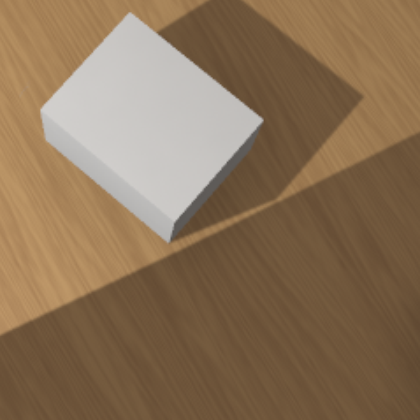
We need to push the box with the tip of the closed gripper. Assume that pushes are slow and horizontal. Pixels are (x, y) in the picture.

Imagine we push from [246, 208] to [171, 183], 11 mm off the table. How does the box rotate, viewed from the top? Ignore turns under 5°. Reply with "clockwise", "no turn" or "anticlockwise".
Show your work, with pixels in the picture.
In the picture, it goes mostly left.
The center of mass is at [149, 130]. Projected to the push's height, it's at [148, 139].
The push's line passes below the center of mass.
Pushing left, below the center of mass, turns it clockwise.
Answer: clockwise
